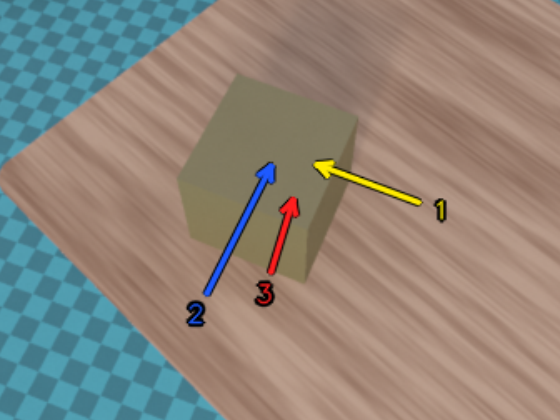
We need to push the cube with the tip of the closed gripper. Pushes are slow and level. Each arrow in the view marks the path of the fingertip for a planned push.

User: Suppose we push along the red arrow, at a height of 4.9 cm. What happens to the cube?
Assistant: It slides, and turns counterclockwise by about 30° (seen from above).
